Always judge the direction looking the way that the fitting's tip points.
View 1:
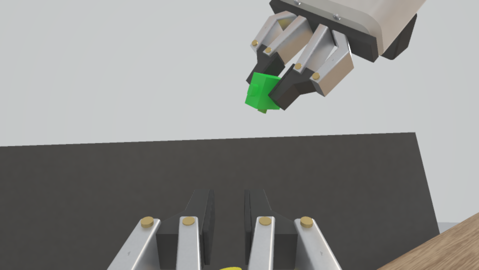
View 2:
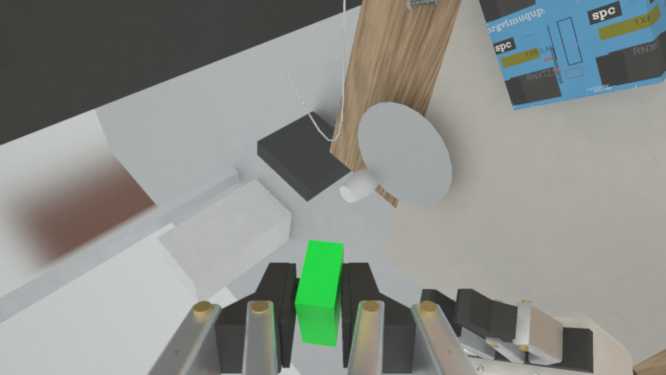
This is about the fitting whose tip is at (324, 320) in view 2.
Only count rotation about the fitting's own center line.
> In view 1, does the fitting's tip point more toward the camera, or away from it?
toward
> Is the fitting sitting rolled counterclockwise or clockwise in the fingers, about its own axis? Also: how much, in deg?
8.0° clockwise
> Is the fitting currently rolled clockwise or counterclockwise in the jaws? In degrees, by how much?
8.0° clockwise
